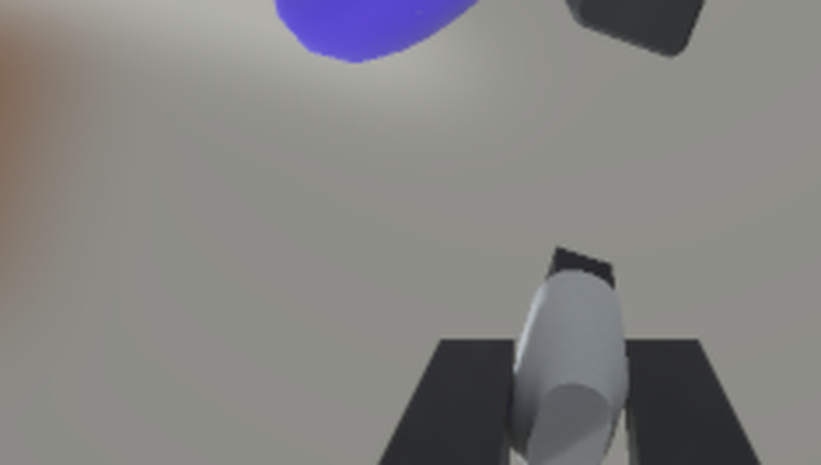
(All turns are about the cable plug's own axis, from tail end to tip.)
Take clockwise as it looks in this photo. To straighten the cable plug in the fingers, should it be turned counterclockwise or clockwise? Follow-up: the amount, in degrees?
counterclockwise, 18°
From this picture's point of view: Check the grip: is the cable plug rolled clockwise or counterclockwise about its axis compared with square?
clockwise
